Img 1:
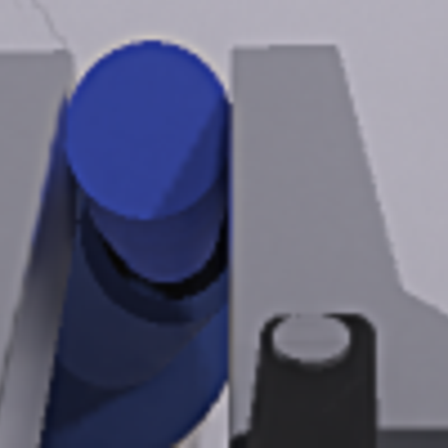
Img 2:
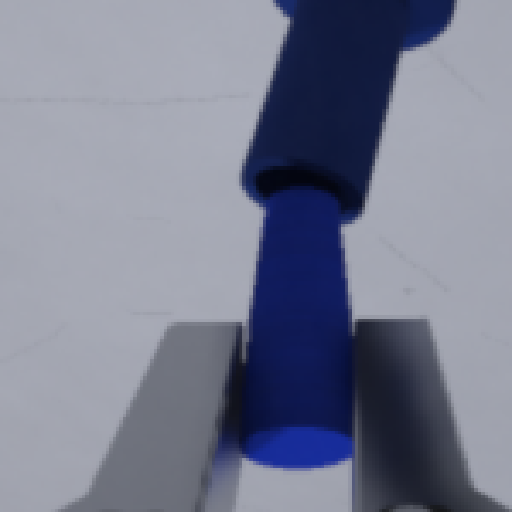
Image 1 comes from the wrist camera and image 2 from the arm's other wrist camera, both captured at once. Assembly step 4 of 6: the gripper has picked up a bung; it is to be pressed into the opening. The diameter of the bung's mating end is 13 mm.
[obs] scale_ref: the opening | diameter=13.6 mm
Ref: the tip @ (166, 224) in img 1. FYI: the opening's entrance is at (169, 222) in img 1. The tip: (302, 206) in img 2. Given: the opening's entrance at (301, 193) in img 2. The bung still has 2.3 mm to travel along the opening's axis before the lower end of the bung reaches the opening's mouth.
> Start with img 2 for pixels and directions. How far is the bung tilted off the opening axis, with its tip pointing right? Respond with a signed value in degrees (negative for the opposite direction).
-13
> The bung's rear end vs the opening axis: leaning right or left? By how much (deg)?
Right, 13 degrees
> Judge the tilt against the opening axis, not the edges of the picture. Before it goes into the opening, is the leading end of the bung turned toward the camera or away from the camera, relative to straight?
away
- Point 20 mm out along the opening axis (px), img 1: (211, 164)
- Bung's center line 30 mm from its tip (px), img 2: (298, 440)
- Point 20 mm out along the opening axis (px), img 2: (262, 334)
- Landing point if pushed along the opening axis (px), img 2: (306, 191)
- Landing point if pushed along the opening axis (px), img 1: (162, 230)
